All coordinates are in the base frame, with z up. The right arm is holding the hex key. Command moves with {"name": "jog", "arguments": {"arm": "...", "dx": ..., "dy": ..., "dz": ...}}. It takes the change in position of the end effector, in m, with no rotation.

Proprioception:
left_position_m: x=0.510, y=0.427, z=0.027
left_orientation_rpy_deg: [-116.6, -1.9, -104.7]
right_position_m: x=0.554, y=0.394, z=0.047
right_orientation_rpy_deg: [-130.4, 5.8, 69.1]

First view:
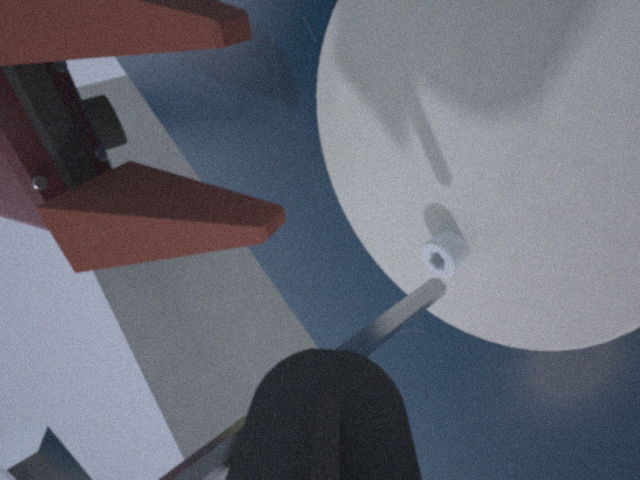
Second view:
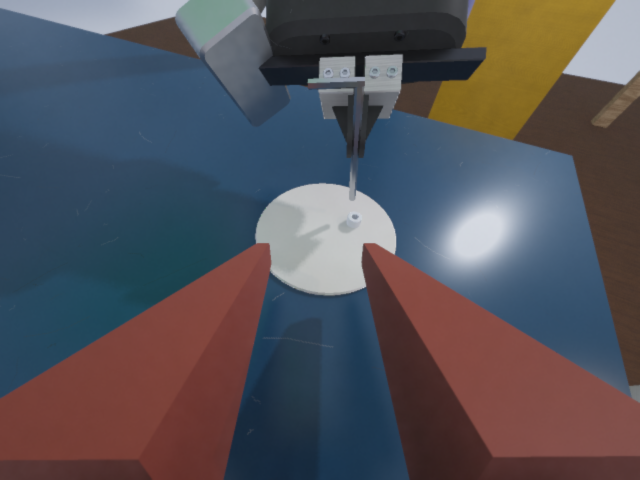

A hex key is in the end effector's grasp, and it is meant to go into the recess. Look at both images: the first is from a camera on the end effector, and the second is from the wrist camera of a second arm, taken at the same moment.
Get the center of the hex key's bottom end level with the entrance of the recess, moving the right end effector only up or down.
{"name": "jog", "arguments": {"arm": "right", "dx": 0.000, "dy": 0.000, "dz": -0.008}}
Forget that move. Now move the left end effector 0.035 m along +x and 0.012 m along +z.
{"name": "jog", "arguments": {"arm": "left", "dx": 0.035, "dy": 0.000, "dz": 0.012}}
